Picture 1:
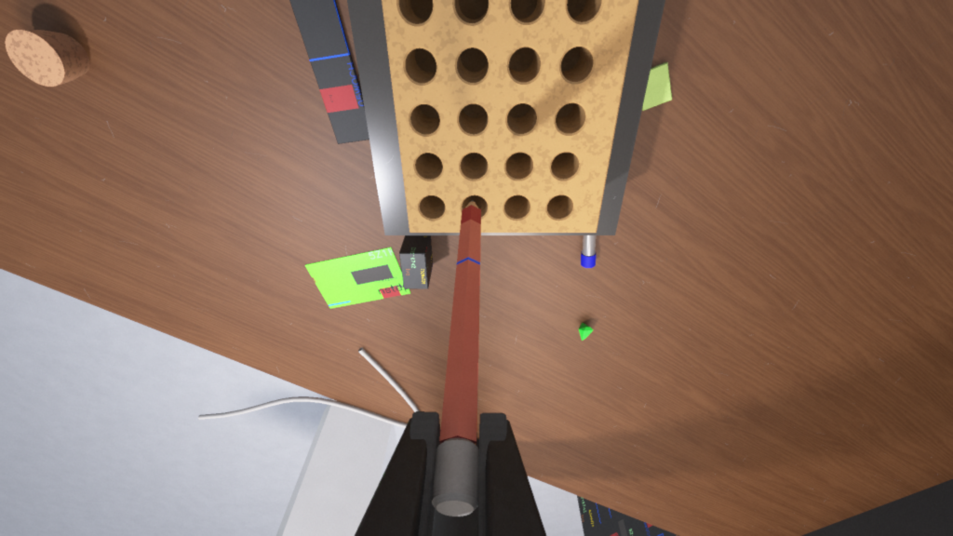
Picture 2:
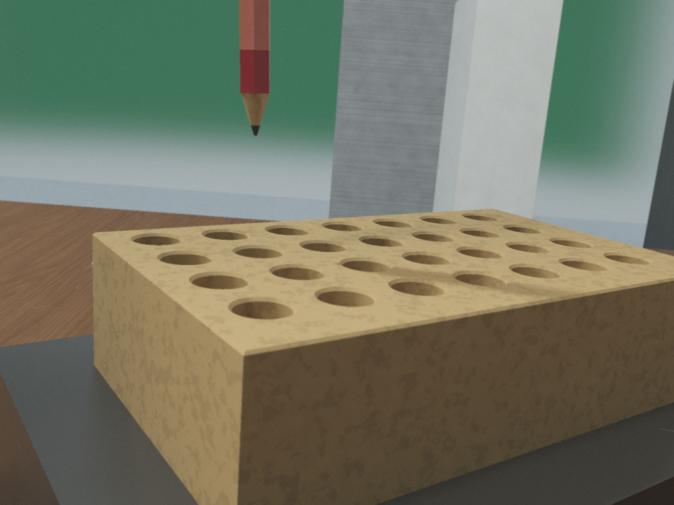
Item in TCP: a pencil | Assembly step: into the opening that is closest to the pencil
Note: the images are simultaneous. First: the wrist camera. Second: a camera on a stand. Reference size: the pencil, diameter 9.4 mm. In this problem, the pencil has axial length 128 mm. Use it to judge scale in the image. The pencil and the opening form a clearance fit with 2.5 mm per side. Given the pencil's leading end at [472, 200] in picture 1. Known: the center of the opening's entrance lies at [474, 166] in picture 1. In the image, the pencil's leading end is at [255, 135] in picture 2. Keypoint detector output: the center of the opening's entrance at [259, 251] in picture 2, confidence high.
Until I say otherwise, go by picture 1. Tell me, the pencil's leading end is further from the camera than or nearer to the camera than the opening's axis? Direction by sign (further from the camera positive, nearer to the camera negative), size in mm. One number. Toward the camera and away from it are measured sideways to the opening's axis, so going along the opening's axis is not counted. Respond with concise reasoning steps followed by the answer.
Picture 1: leading end at [472, 200], opening at [474, 166]
Picture 2: leading end at [255, 135], opening at [259, 251]
Let g be the gap along the axis, d the offset away from picture 1's camera, and s the offset to the right in picture 1
s ≈ 0.2 mm
In picture 1 it looks 15.0 mm out along the axis: 0.35 g + 0.94 d = 15.0
In picture 2 it looks 33.6 mm out along the axis: 0.97 g - 0.1 d - 0.23 s = 33.6
Solving: g = 35.0 mm, d = 2.9 mm
Final answer: 2.9
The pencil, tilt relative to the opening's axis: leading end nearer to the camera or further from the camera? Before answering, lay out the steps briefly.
If it were straight, the pencil would be seen about 25° from end-on
It's seen about 28° from end-on
Its tail end leans 28 - 25 = 3° further from the camera, so its leading end points nearer to the camera
Final answer: Nearer
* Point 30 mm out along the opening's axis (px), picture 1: [472, 190]
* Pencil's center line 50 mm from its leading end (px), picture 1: [468, 268]
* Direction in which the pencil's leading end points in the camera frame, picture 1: [0.02, -0.61, 0.79]
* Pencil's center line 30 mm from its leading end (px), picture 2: [254, 27]
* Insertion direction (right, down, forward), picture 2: [-0.07, 0.97, 0.24]
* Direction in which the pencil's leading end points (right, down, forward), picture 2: [-0.03, 0.96, 0.27]
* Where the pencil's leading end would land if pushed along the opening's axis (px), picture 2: [250, 252]
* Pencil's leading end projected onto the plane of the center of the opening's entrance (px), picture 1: [474, 172]
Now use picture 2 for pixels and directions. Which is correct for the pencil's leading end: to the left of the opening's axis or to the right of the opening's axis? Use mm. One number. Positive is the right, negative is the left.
-2.6
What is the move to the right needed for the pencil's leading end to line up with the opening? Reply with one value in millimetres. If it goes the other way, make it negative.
2.6
